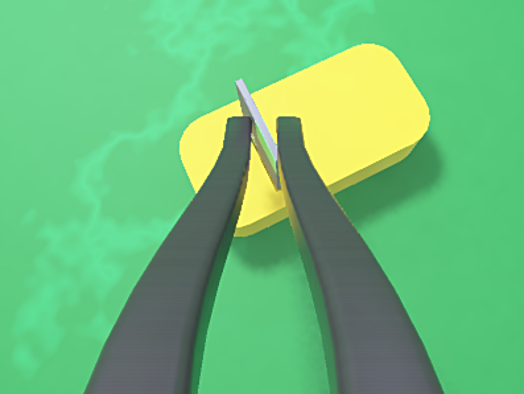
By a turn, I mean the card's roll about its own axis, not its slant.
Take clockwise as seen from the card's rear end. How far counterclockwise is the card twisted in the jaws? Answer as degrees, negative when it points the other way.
26

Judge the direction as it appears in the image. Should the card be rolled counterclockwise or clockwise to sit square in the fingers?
clockwise

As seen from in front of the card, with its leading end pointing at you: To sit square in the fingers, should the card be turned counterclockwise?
yes

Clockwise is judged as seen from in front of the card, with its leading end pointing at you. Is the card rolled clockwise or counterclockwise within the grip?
clockwise
